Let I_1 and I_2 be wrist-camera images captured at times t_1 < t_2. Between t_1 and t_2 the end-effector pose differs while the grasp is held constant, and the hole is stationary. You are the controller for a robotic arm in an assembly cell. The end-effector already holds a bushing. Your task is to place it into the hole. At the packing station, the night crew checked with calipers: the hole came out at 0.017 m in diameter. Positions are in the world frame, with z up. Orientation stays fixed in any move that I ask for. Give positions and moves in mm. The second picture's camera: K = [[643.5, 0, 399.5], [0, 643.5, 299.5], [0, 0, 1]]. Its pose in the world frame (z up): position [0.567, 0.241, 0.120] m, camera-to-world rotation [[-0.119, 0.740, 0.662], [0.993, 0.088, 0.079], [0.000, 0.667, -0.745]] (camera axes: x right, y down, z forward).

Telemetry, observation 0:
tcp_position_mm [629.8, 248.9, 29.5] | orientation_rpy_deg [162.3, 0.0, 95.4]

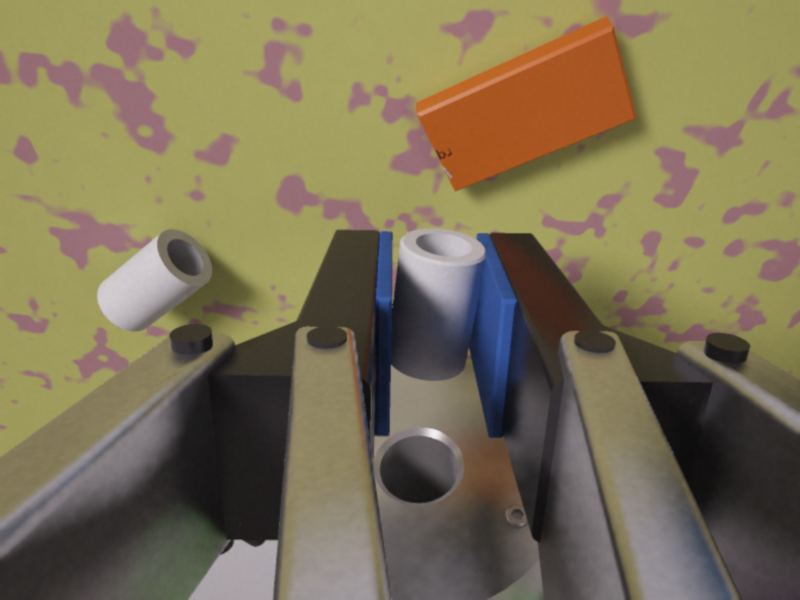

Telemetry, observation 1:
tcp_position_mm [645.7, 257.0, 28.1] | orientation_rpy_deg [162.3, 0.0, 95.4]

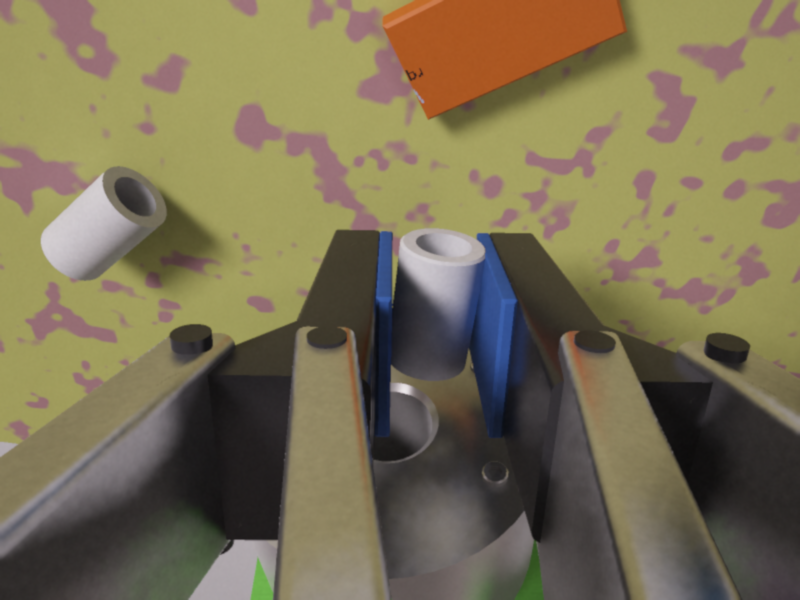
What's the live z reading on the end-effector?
28.1

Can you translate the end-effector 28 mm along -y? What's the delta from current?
[0.0, -28.0, 0.0]

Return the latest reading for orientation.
[162.3, 0.0, 95.4]
